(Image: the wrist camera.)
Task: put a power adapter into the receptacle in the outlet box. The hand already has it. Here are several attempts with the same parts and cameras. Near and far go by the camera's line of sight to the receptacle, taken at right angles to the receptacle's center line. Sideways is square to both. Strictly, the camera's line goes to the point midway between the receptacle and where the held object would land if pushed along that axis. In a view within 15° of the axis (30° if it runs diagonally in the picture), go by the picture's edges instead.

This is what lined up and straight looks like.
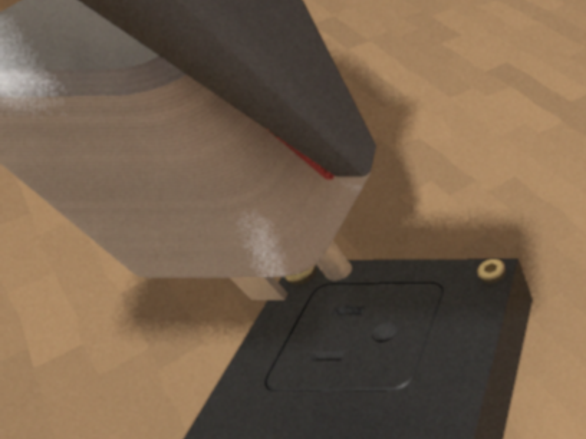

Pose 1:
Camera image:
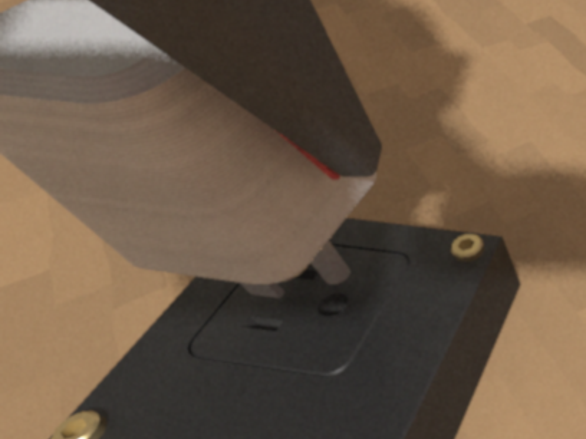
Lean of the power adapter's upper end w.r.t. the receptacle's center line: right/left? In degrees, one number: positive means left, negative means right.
-1

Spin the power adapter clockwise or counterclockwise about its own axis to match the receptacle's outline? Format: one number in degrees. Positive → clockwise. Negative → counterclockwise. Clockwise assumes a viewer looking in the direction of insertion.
-1

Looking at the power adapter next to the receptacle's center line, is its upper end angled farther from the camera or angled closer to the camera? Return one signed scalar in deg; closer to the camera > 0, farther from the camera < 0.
-1

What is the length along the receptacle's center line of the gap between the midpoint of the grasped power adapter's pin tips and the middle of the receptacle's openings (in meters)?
0.003 m

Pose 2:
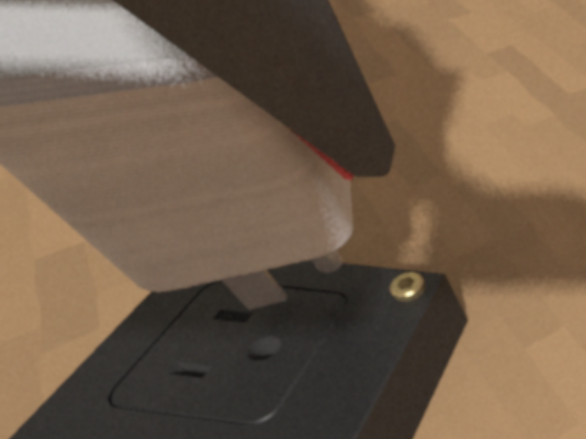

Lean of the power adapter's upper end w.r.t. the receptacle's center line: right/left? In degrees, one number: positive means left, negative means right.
-2

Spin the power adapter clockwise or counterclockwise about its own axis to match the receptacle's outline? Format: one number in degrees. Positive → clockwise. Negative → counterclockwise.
30

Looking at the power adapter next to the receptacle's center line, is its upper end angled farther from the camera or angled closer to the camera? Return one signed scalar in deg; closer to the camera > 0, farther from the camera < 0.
2

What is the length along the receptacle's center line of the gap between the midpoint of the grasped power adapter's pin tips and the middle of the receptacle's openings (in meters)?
0.006 m

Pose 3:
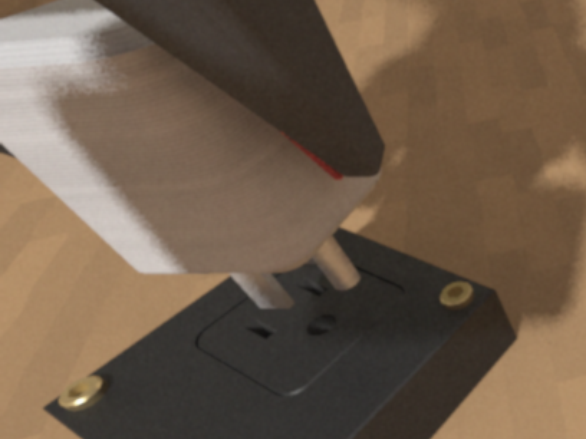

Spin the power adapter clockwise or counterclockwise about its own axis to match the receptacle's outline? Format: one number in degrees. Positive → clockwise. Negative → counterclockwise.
22

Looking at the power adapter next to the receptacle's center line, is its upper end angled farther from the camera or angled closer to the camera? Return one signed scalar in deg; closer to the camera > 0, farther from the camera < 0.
-5

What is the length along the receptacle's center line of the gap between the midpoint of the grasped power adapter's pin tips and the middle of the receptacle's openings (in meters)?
0.010 m

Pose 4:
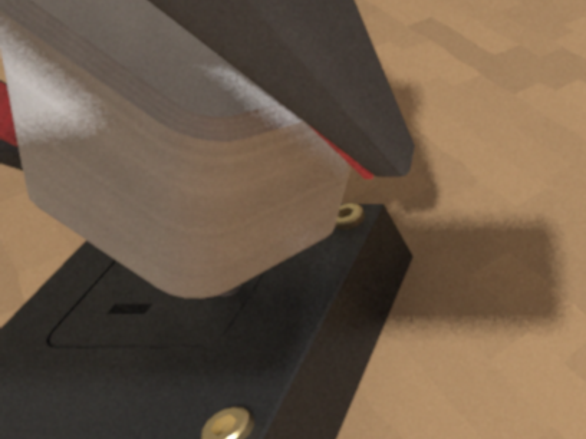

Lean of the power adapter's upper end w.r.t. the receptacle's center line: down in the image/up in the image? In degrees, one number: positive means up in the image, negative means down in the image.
24

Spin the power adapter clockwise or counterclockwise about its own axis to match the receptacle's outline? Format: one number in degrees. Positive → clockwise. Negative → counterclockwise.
-22

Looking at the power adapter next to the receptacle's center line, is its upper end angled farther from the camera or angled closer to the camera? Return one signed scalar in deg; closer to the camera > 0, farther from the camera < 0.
24

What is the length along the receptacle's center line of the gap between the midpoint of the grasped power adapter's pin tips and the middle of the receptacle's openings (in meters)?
0.004 m

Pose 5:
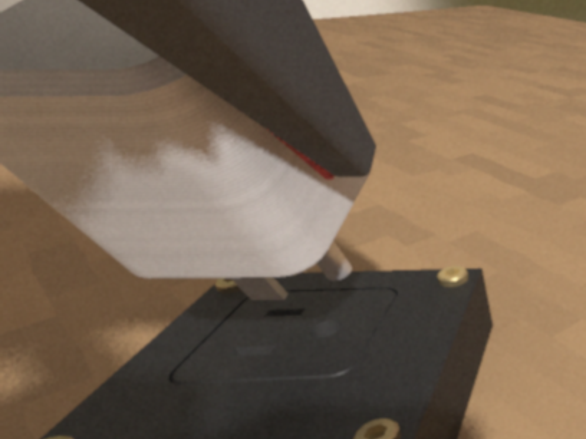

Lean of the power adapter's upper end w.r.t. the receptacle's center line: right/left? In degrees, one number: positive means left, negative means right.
13

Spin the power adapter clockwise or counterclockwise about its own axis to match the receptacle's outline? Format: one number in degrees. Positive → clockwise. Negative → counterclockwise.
-5

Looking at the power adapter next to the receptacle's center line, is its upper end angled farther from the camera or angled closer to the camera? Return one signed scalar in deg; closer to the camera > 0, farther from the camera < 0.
13

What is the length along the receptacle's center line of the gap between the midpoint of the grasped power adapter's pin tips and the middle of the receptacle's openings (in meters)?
0.011 m

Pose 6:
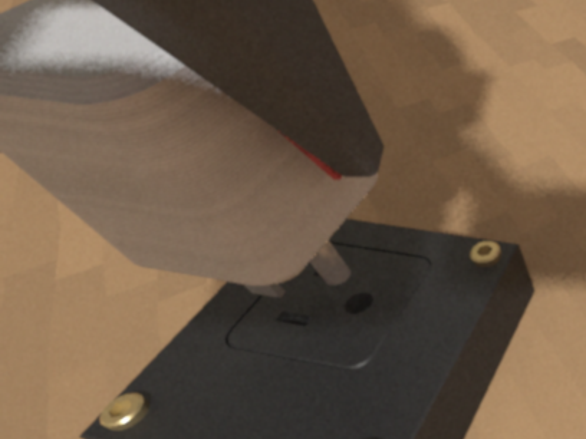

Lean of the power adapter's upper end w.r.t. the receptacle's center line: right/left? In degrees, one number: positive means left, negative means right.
0

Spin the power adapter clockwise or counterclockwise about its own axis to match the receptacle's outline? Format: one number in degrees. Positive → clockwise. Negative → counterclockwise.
0

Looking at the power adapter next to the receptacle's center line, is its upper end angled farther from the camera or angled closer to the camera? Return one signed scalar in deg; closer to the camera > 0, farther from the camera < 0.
0

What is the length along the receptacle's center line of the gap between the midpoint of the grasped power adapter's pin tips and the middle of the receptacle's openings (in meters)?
0.009 m

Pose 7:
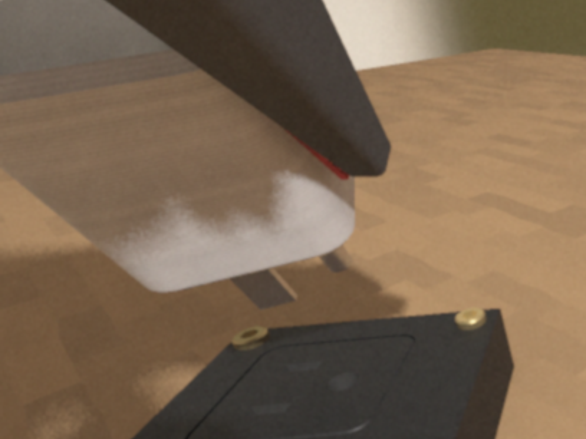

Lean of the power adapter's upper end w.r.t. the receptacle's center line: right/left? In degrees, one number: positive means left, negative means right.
12

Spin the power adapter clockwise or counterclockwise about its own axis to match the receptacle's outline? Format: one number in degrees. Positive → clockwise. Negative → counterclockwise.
15

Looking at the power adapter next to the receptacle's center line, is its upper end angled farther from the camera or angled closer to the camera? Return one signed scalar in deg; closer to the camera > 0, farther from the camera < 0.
17

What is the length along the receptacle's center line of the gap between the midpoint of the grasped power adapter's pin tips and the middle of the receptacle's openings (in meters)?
0.019 m
